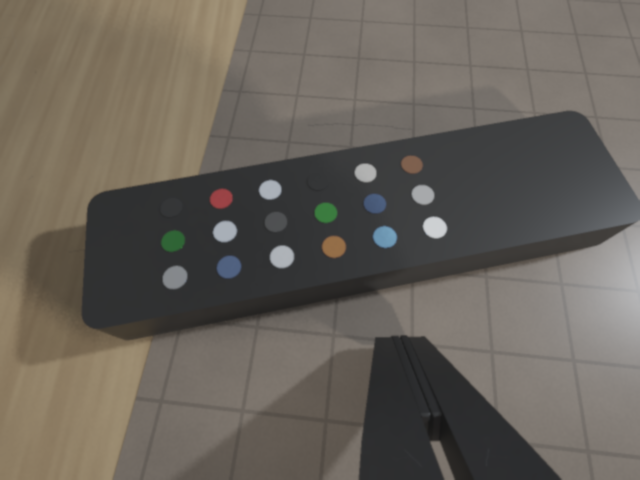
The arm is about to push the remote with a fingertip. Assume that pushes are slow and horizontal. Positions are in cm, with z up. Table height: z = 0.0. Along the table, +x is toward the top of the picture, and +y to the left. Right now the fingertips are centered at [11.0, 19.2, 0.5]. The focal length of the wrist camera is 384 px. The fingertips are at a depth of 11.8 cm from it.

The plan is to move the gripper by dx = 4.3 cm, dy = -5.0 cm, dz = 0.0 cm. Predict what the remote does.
It slides, and turns counterclockwise by about 10° (seen from above).
